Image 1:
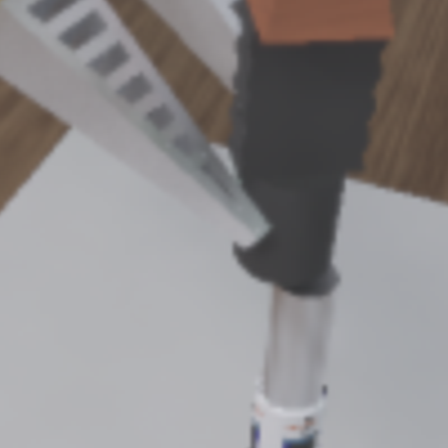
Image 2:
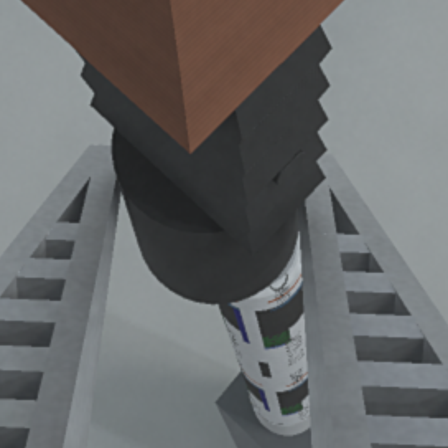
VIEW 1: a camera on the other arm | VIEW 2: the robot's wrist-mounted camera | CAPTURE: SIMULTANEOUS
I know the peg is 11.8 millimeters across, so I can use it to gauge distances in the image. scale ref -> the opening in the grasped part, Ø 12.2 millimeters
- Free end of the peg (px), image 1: (306, 276)
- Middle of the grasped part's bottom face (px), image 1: (282, 253)
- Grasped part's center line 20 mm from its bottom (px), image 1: (294, 163)
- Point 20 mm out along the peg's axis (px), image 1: (318, 182)
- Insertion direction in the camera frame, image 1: [-0.05, 0.69, 0.72]
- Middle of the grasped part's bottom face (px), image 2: (217, 222)
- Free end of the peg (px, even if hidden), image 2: (235, 166)
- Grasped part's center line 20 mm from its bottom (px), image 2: (205, 146)
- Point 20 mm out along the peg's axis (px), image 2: (218, 93)
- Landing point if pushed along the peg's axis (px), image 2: (217, 223)
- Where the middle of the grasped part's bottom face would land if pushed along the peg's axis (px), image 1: (282, 255)
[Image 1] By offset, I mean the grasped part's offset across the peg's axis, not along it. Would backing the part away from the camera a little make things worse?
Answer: Yes
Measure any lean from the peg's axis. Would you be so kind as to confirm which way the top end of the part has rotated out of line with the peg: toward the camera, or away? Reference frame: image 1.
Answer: Toward
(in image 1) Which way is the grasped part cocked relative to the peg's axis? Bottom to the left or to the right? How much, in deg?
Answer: 1° left
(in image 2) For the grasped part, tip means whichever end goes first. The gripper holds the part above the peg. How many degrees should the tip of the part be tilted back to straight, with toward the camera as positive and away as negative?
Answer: -2°
